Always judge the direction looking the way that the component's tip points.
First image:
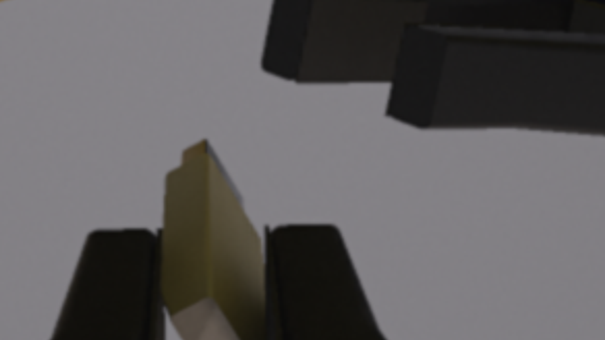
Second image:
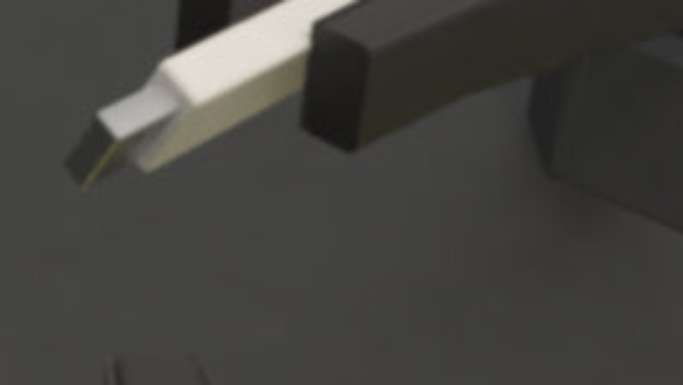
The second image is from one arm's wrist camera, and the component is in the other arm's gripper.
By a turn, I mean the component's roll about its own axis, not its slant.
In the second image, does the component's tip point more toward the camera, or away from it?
Toward

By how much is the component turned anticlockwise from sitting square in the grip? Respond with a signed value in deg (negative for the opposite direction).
28
